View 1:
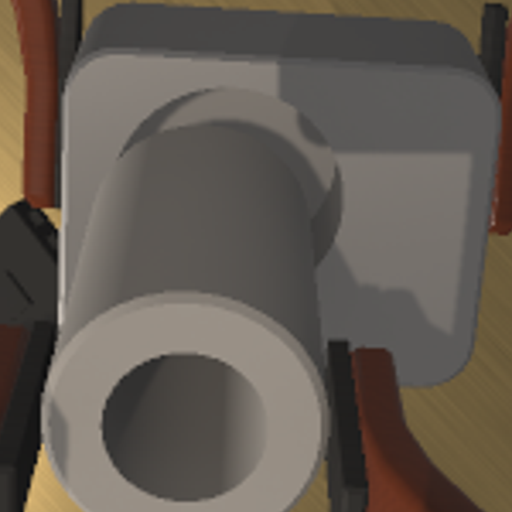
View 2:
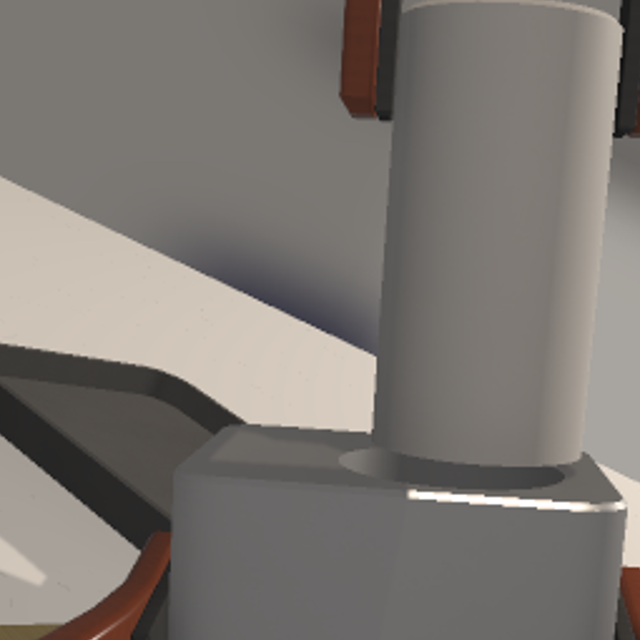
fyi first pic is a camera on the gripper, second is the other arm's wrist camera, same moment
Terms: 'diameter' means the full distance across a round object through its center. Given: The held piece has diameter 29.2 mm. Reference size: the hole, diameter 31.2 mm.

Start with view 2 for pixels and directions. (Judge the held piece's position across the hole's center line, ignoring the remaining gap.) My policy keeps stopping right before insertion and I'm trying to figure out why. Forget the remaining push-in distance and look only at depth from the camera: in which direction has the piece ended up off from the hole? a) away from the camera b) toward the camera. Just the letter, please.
a
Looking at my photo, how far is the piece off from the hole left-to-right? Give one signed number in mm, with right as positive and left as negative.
+3.1 mm
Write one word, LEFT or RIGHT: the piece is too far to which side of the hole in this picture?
RIGHT
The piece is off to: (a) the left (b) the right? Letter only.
b
